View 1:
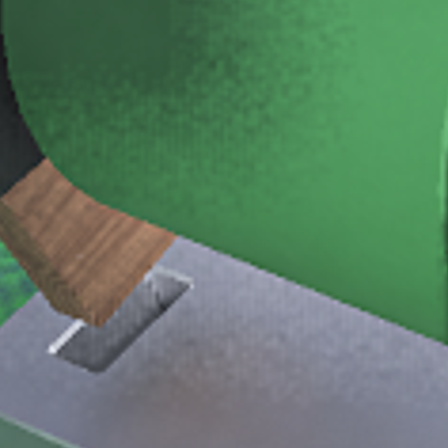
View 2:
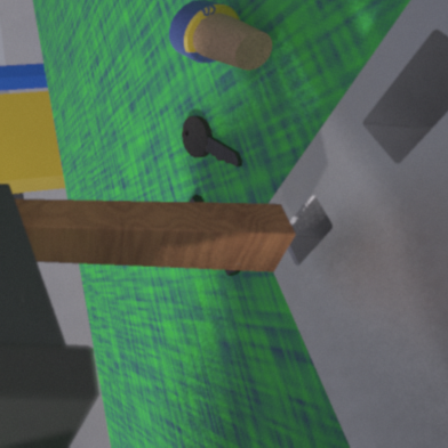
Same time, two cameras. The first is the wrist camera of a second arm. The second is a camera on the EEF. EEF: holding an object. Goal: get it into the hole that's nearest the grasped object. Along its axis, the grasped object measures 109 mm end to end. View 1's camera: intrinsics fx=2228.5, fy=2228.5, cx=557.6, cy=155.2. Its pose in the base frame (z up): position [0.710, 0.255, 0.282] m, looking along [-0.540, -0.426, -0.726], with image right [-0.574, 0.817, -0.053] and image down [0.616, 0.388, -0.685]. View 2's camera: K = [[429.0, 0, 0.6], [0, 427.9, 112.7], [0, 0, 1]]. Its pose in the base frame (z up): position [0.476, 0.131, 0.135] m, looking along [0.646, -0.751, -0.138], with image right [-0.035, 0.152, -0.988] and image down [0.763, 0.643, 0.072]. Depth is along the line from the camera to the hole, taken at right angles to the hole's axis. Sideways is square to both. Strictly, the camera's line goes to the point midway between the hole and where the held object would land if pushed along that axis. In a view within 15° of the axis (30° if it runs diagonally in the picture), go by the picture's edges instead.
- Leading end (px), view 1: (120,268)
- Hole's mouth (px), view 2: (304,230)
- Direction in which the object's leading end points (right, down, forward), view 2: [0.99, -0.01, -0.14]
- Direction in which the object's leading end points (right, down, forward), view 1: [0.33, 0.67, 0.66]
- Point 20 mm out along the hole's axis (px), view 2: (237,224)
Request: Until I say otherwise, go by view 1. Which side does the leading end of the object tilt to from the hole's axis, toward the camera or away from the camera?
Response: Away
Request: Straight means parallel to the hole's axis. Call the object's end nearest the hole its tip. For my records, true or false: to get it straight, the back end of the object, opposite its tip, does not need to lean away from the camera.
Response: False
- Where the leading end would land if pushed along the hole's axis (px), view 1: (145,319)
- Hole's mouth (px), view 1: (121,316)
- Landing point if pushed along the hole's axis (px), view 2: (313,241)
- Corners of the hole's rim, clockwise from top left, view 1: (49,351), (142,263), (191,281), (98,371)
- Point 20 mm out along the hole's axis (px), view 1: (70,216)
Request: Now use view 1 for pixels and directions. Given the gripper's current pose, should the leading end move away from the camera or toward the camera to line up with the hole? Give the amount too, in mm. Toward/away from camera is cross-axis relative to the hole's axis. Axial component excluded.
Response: Away, 3.4 mm
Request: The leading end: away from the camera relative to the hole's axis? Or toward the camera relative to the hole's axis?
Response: Toward
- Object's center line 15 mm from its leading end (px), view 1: (70,199)
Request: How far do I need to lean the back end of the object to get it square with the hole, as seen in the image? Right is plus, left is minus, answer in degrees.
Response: 7.4°
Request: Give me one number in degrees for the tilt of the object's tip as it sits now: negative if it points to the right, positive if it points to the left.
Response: -7.4°
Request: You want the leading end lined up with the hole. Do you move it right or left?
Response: Left
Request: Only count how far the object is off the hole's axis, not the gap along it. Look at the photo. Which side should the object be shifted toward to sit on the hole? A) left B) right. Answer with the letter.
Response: A
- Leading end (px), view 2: (277,238)
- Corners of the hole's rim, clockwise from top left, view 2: (313,195), (331,226), (296,264), (282,234)
